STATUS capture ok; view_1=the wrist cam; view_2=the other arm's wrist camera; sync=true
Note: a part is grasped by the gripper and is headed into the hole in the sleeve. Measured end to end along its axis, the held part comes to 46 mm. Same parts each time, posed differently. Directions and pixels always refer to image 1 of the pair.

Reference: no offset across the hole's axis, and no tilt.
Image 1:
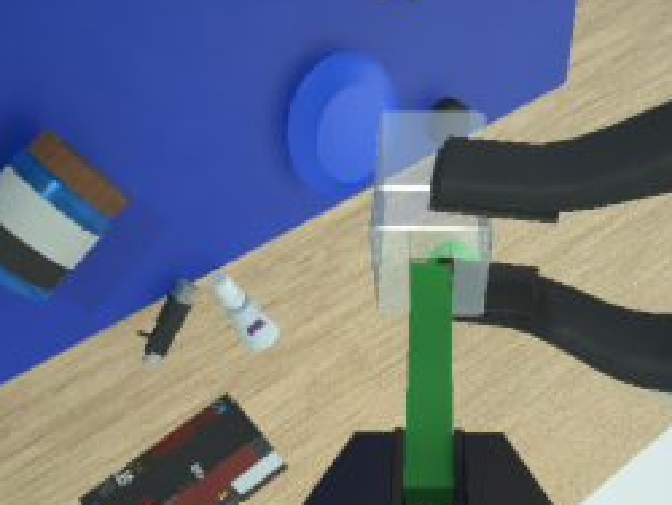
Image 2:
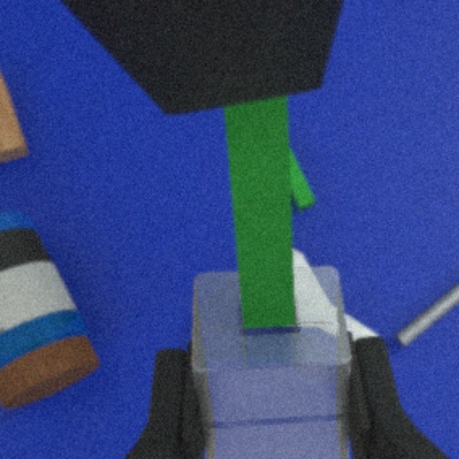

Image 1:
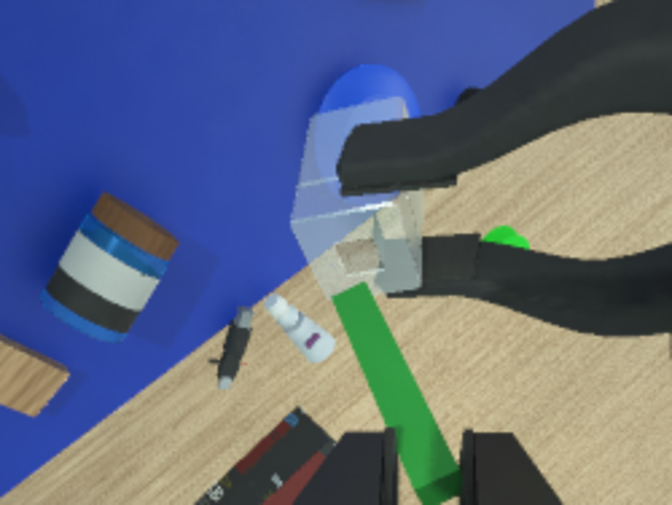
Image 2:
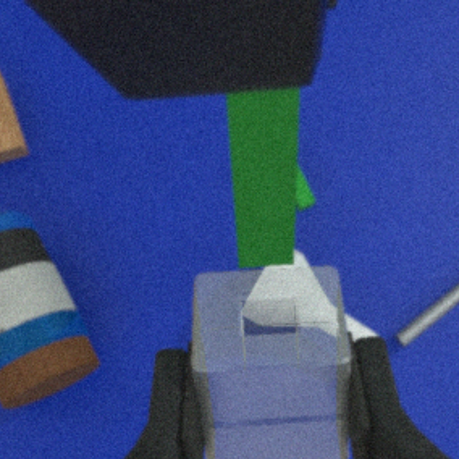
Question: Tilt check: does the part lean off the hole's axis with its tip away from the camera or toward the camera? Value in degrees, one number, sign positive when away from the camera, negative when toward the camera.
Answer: +10
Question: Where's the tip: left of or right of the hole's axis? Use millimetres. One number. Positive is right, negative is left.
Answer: 0
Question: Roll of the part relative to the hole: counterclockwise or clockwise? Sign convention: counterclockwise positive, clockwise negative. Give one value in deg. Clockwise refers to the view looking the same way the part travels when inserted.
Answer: +1
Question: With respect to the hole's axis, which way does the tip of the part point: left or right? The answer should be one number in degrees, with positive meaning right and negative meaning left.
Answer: -20

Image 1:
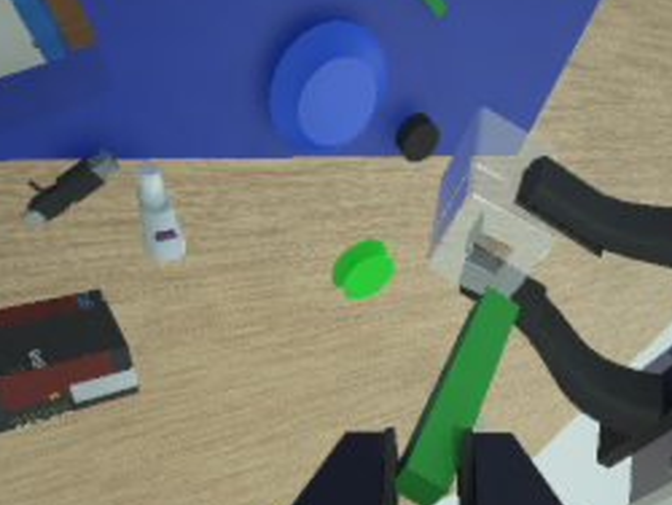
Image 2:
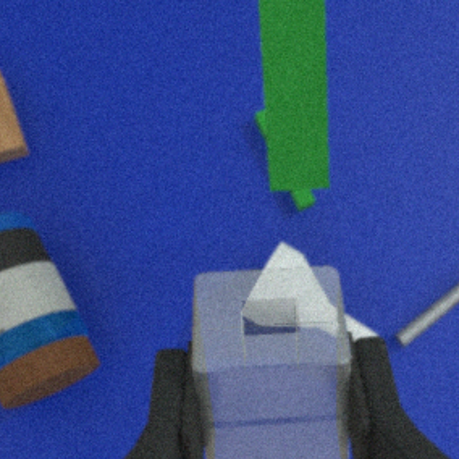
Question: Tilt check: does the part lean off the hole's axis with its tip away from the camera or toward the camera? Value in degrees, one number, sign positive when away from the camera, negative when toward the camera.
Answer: +6
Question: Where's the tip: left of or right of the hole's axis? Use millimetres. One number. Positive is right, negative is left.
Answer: +2
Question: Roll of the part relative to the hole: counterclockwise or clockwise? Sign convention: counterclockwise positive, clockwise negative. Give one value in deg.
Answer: 0
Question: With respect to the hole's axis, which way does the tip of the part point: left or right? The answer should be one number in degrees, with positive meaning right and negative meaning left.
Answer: +12

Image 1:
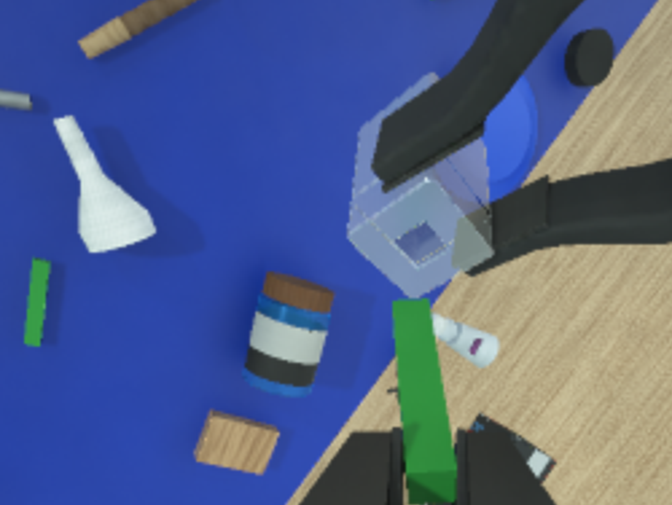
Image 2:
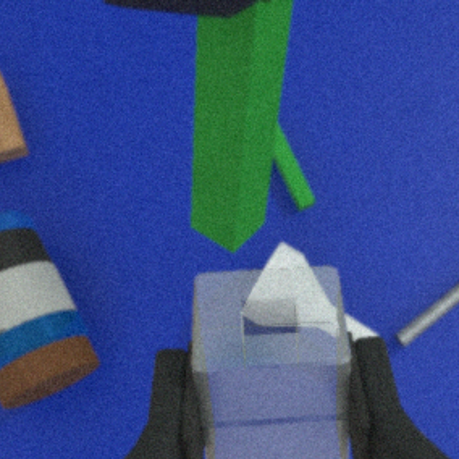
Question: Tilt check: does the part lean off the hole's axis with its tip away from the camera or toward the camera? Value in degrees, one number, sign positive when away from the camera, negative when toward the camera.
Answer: +14
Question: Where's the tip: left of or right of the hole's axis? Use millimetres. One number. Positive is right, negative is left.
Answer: -2
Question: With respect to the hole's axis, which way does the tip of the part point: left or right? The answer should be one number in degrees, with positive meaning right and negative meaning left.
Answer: -5

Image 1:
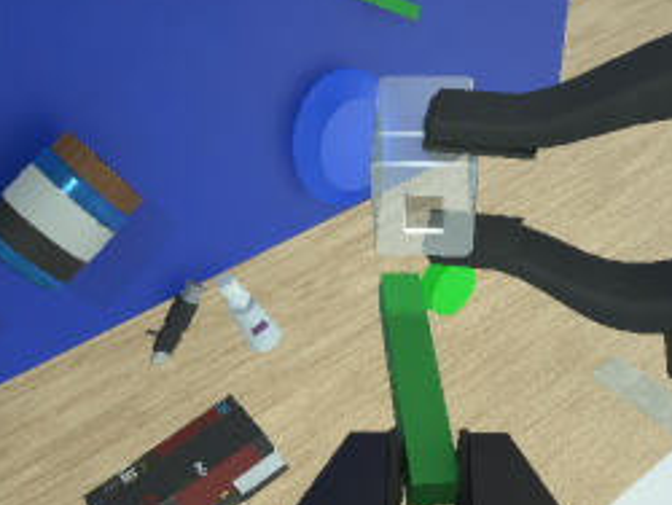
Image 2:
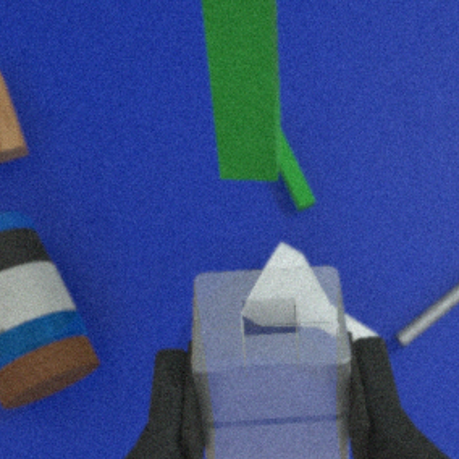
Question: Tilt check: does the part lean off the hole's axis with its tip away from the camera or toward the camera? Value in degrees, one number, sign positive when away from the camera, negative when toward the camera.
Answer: +1
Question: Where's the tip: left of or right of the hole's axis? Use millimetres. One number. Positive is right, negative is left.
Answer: -5
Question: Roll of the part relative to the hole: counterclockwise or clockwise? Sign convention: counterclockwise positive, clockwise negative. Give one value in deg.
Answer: -7
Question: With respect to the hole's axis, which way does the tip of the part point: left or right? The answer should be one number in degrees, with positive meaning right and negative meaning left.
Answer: -9

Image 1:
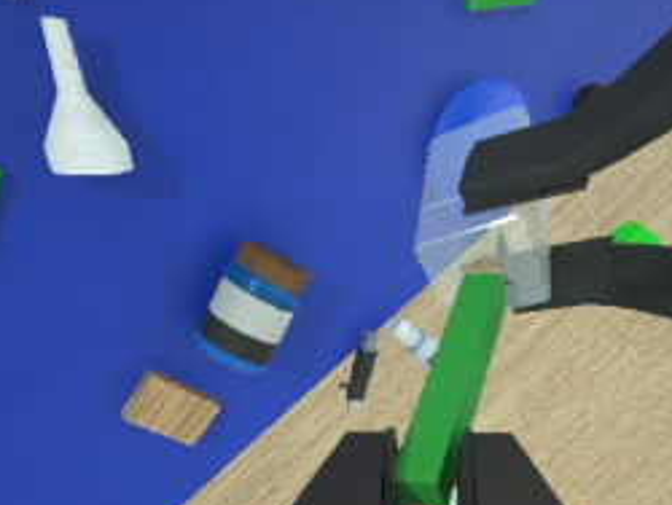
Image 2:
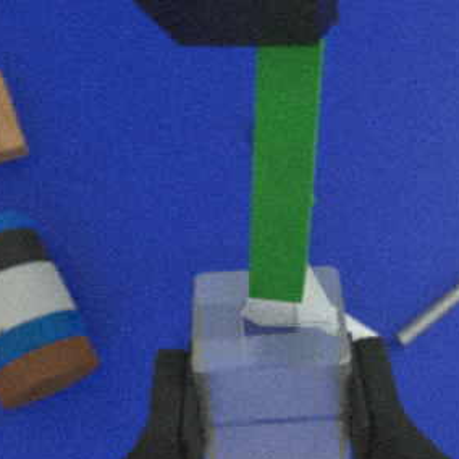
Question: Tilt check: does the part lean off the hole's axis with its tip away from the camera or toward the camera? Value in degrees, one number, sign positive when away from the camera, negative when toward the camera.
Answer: +2
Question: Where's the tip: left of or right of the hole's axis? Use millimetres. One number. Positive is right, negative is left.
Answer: 0
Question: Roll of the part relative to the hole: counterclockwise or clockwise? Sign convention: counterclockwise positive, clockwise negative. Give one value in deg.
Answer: -9
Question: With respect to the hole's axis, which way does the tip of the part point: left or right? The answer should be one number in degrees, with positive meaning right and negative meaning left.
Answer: +11
